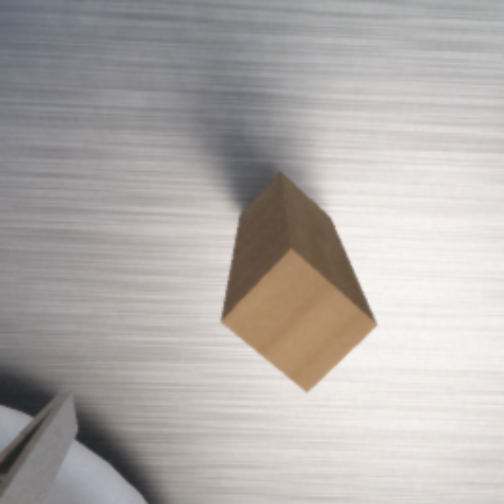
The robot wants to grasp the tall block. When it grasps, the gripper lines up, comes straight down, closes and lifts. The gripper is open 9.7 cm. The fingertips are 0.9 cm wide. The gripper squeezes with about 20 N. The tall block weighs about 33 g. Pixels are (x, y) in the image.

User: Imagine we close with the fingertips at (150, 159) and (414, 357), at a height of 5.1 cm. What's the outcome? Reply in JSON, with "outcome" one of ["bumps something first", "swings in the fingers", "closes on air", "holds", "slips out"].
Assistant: {"outcome": "holds"}
